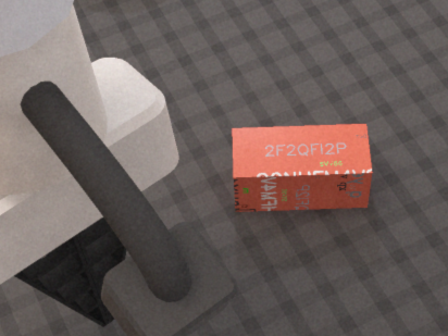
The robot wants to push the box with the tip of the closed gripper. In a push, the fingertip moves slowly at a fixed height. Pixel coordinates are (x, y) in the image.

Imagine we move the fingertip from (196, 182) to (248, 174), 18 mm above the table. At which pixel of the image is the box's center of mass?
(300, 168)

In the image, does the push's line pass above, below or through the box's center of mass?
Through it

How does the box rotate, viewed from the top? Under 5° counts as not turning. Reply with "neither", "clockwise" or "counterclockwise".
neither
